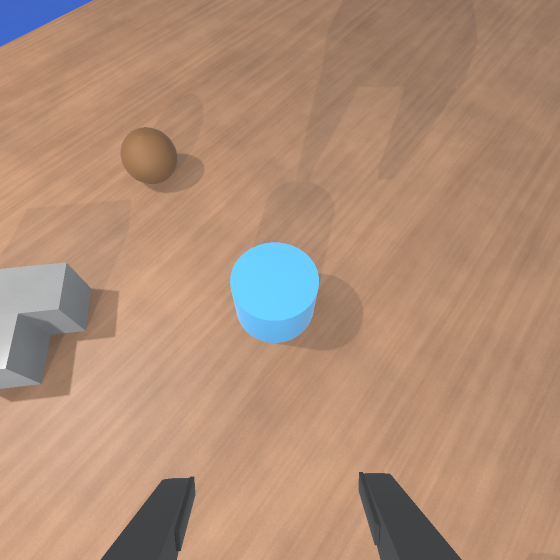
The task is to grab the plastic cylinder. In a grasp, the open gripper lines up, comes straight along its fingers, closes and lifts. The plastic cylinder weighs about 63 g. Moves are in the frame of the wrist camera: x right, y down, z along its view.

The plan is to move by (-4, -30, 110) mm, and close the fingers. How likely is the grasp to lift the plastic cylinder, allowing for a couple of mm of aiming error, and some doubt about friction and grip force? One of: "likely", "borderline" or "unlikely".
unlikely

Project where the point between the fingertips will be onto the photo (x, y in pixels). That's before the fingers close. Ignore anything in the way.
(272, 331)

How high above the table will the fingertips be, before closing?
11 mm

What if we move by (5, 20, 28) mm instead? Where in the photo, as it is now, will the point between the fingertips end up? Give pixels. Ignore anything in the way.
(291, 495)

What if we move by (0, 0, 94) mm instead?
(278, 391)
